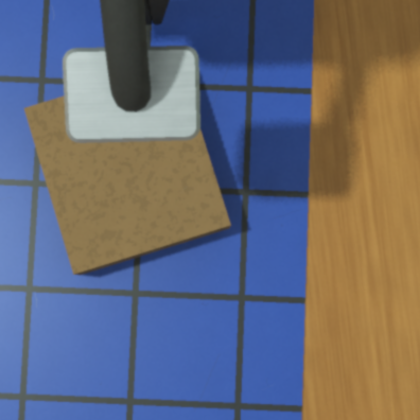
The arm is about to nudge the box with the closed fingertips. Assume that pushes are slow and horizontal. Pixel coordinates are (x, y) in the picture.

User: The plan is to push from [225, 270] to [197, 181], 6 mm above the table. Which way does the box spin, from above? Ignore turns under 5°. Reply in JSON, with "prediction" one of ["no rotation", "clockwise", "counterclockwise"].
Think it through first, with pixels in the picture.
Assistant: In the picture, it goes mostly up.
The center of mass is at [128, 169].
The push's line passes right of the center of mass.
Pushing up, right of the center of mass, turns it counterclockwise.
Answer: {"prediction": "counterclockwise"}
